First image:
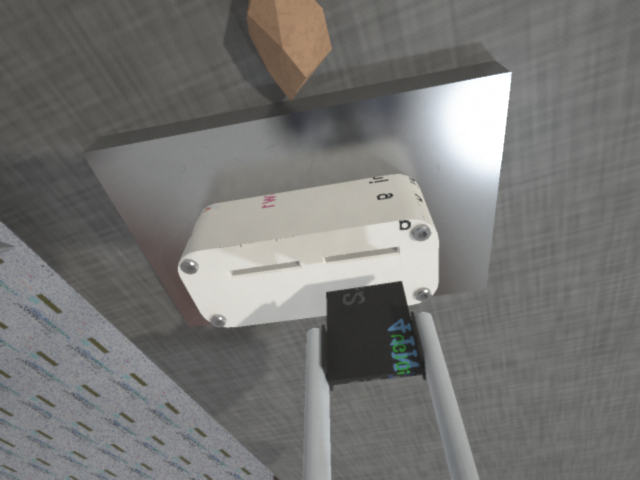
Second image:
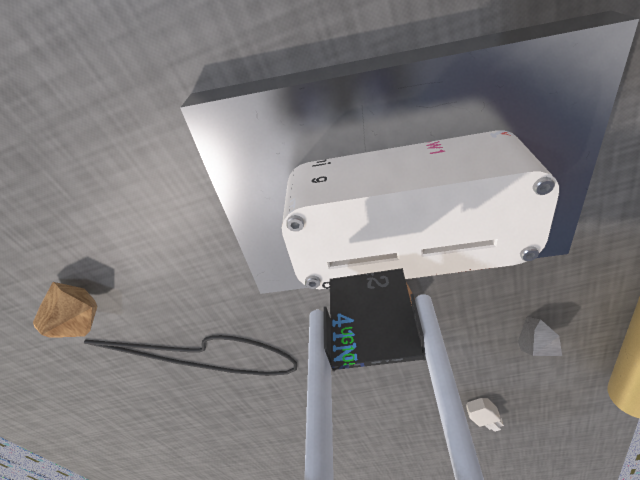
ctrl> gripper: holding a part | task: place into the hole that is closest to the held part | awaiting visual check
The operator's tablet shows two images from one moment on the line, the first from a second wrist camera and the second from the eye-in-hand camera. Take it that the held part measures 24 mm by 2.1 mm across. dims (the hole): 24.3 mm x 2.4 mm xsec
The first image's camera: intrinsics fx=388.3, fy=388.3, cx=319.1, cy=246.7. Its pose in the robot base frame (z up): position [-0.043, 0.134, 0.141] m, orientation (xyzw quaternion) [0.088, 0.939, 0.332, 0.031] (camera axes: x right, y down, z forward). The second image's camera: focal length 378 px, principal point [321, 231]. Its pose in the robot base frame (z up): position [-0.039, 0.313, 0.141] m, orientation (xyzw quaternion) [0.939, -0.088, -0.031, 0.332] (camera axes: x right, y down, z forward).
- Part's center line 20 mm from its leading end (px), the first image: [370, 339]
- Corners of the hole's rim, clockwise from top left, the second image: [329, 263], [397, 254], [397, 258], [330, 268]
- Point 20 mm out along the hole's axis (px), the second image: [368, 304]
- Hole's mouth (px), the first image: [361, 256]
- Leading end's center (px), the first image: [364, 288]
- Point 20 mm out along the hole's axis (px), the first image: [366, 300]
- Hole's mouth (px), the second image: [363, 261]
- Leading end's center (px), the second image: [366, 275]

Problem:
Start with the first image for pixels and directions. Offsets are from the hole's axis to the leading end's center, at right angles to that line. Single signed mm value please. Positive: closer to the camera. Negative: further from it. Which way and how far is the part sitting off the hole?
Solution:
-4

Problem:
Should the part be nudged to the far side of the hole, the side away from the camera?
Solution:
No

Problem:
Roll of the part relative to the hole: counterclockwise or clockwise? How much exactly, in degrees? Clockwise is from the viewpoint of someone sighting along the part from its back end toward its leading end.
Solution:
1° counterclockwise

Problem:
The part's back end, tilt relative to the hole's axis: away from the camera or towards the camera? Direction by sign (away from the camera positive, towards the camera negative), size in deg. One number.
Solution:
0
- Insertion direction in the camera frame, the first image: [0.00, -0.63, 0.78]
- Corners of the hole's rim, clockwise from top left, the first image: [324, 258], [397, 248], [398, 253], [325, 263]
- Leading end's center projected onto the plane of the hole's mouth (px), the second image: [363, 252]
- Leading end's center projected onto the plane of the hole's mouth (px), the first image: [361, 265]
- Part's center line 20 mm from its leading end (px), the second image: [372, 325]

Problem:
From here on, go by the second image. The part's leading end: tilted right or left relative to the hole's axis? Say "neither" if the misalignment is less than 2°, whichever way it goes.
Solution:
neither
